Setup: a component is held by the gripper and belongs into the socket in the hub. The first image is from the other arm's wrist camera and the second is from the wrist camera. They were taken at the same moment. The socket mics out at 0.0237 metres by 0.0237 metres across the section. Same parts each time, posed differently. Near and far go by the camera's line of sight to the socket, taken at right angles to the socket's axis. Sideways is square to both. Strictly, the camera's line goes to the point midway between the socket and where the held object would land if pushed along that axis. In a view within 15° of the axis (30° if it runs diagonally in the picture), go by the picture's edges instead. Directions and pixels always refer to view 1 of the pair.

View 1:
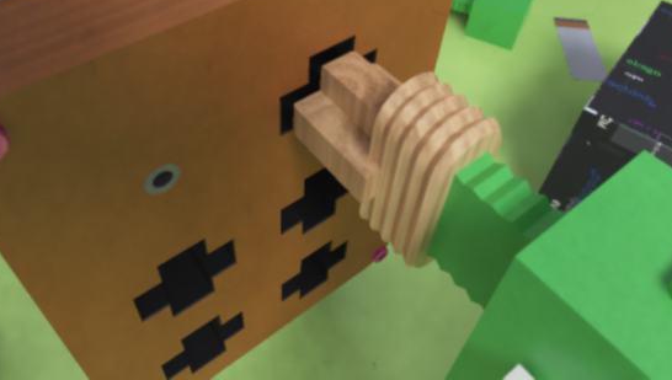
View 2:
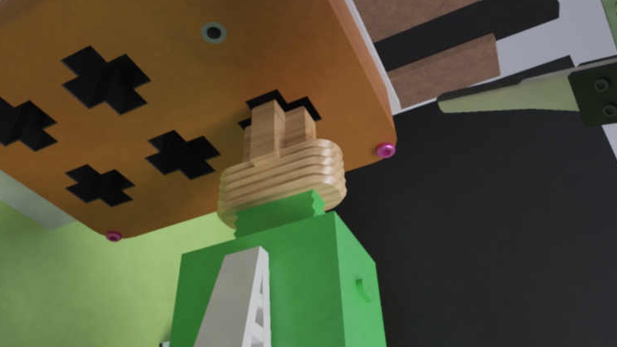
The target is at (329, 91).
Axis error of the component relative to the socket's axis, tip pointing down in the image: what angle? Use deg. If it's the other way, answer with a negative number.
0

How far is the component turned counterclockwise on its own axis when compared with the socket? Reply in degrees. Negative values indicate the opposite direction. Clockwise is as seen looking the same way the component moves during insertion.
0

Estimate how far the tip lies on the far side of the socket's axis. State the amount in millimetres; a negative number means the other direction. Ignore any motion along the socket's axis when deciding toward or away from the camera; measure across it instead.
0.0
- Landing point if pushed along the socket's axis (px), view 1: (329, 91)
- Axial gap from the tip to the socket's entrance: 1.4 mm

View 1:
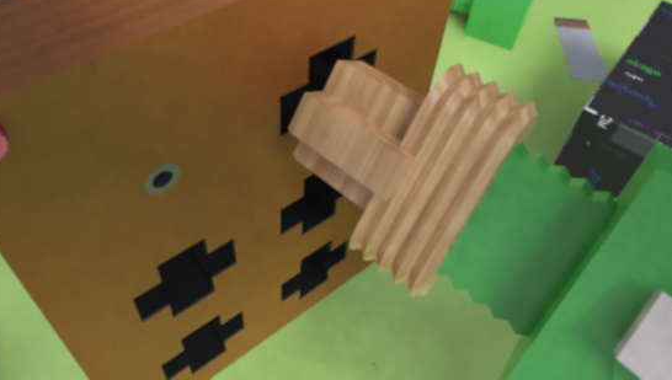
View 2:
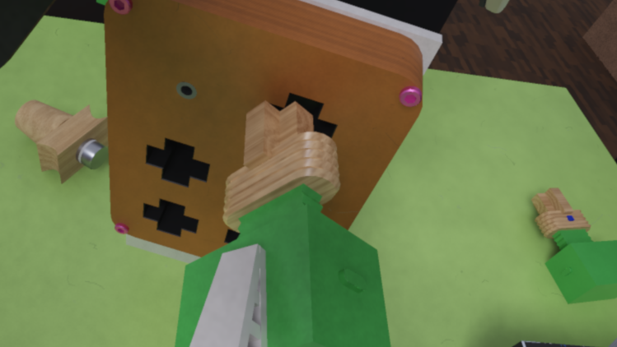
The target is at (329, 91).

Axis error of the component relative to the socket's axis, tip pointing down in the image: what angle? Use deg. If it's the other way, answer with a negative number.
9

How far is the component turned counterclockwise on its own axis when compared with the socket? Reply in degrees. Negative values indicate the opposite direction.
-34

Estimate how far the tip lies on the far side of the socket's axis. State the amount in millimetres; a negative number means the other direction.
-6.3
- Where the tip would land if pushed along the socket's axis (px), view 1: (306, 90)
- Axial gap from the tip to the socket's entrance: 5.5 mm

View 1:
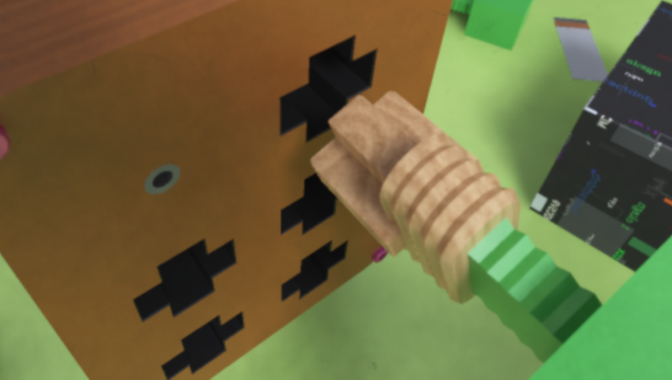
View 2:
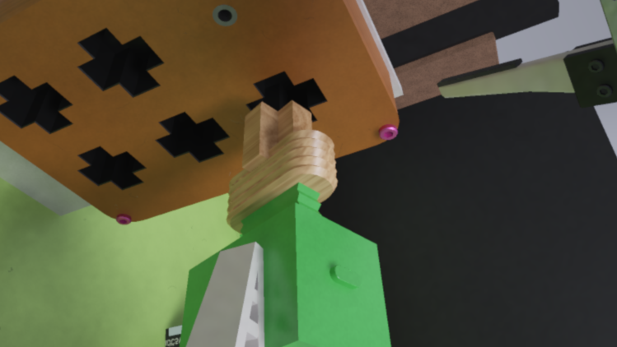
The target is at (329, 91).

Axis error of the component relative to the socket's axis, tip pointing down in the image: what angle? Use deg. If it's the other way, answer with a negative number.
0

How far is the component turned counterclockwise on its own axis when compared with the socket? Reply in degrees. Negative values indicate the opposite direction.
21
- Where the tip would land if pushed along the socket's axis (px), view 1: (320, 101)
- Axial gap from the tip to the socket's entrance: 10.3 mm

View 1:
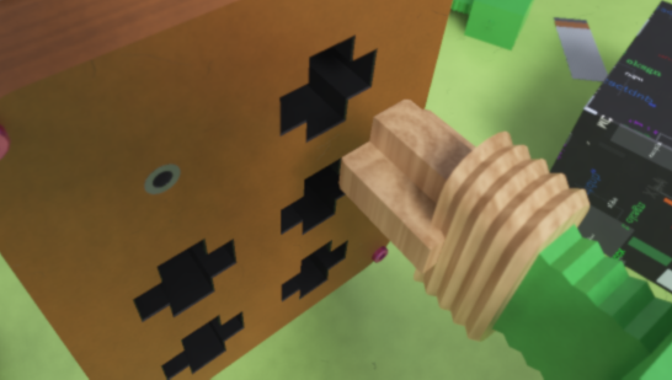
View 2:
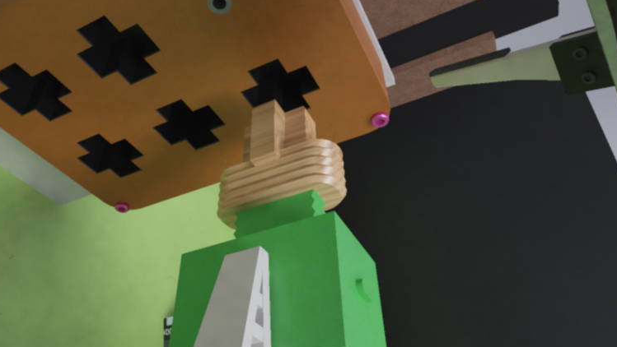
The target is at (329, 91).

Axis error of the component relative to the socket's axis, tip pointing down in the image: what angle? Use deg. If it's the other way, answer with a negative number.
0

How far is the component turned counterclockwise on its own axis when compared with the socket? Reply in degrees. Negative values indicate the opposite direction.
0

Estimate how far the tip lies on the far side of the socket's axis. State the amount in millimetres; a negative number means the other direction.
-0.8
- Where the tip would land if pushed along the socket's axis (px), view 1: (325, 92)
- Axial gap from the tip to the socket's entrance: 16.7 mm

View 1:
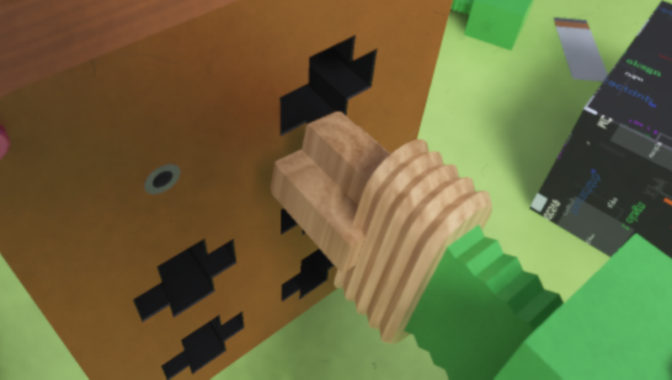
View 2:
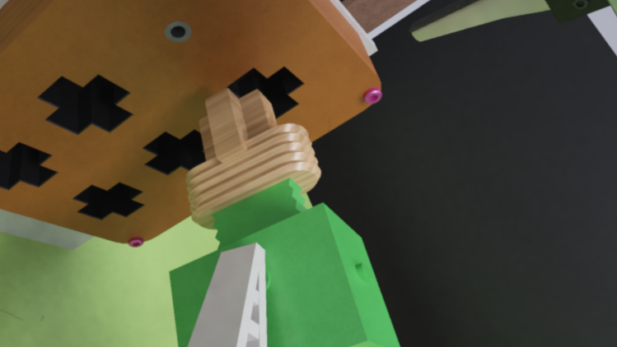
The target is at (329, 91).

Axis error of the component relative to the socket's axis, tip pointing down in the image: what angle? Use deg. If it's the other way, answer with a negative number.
1

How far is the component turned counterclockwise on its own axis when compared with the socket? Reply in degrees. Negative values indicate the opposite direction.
-9
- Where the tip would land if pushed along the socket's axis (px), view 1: (290, 131)
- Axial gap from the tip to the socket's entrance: 7.5 mm

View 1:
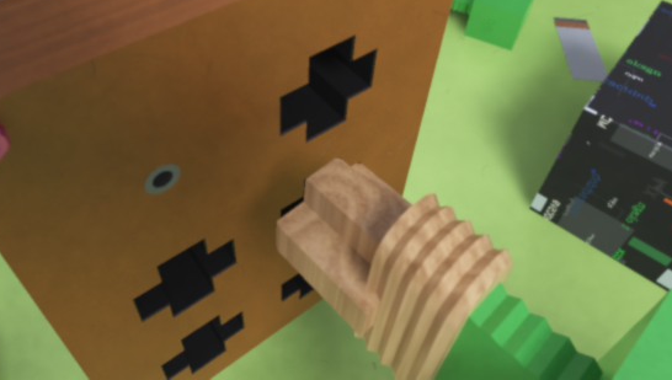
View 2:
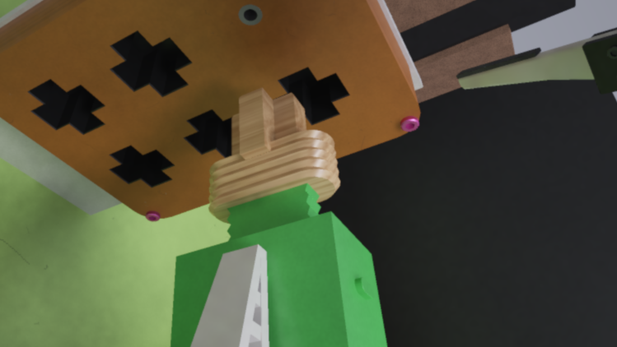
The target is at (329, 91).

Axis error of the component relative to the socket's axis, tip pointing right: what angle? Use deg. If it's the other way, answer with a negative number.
-5

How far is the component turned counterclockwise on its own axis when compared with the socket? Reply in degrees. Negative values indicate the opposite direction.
-2
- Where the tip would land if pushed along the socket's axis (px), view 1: (268, 148)
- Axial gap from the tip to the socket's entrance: 15.7 mm
